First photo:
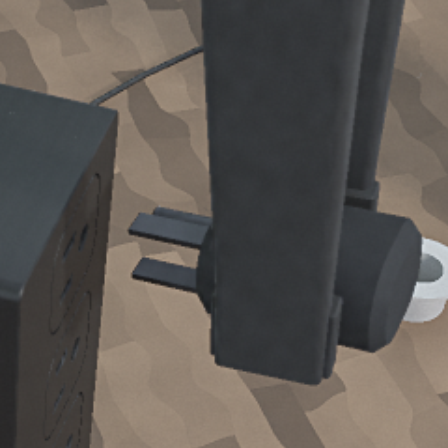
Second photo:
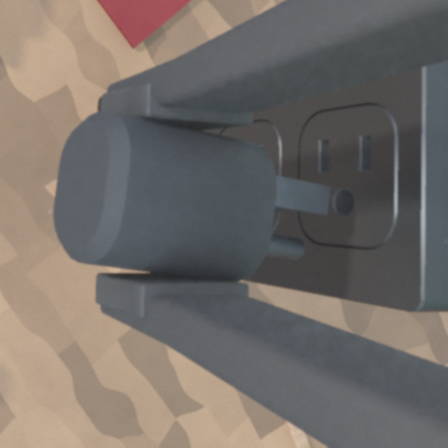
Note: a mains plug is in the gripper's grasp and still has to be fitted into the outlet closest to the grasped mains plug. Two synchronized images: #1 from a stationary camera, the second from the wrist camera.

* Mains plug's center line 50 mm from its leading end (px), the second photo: (112, 190)
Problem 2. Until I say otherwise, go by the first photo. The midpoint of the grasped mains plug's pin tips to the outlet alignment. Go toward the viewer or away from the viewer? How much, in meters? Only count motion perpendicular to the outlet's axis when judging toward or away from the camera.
Toward, 0.007 m
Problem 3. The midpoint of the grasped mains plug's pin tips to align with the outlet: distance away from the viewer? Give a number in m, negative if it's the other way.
-0.007
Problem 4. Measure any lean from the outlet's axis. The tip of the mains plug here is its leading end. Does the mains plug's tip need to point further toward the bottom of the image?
No
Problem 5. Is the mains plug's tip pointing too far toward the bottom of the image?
Yes
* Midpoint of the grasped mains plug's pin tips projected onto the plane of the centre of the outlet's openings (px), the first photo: (91, 218)
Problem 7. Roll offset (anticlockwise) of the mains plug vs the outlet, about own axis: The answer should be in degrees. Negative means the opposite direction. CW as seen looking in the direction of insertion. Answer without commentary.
-1
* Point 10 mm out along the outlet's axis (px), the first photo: (118, 265)
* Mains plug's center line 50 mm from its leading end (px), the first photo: (367, 280)
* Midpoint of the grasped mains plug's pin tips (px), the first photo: (144, 231)
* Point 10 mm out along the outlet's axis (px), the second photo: (305, 174)
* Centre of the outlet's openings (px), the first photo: (75, 254)
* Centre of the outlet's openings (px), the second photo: (343, 176)
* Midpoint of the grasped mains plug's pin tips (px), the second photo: (300, 222)
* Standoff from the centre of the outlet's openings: 0.012 m
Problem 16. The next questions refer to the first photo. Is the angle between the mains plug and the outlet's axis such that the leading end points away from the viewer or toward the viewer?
Away
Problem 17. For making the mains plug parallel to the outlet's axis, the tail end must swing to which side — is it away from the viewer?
Yes
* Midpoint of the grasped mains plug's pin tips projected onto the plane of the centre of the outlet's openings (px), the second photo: (348, 224)
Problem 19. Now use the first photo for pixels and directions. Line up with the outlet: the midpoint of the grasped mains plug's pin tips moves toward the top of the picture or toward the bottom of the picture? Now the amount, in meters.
Down, 0.009 m
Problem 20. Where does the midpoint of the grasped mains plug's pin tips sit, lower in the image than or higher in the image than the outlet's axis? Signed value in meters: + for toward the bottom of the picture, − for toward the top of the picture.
-0.009
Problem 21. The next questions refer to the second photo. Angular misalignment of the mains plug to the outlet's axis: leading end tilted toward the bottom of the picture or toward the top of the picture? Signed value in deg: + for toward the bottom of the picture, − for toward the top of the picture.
6
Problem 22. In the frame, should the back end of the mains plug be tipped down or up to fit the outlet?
down
